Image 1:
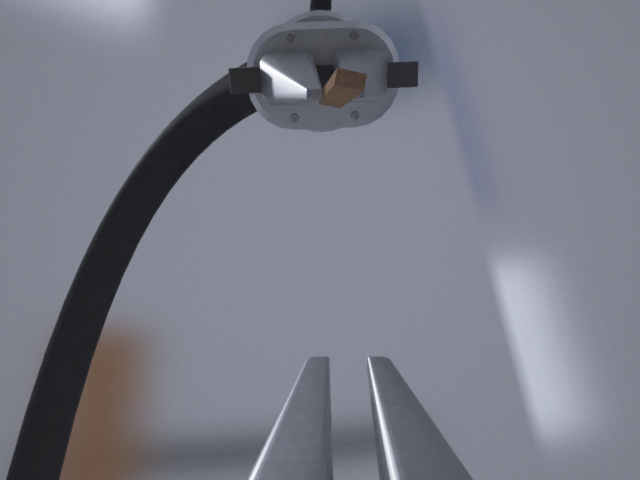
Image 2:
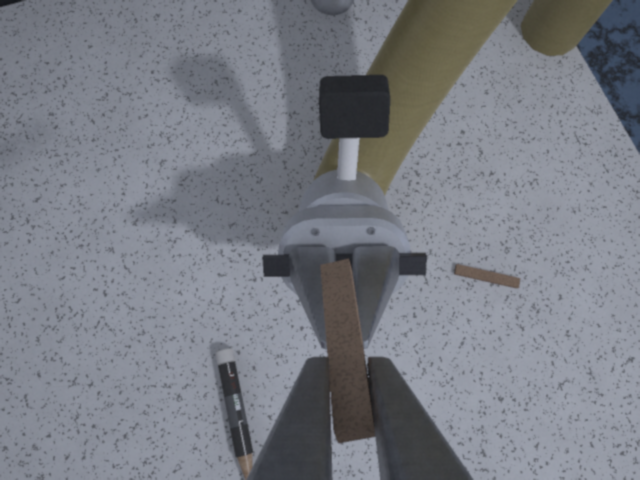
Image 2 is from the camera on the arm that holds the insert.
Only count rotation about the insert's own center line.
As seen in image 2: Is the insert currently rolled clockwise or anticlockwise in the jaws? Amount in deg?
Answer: 13 degrees anticlockwise
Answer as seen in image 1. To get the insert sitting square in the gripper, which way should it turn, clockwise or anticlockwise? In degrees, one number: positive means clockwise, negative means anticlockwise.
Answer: -13
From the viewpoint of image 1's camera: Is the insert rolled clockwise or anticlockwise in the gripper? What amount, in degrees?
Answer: 13 degrees clockwise
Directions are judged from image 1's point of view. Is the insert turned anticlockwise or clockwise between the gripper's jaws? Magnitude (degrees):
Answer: 13 degrees clockwise
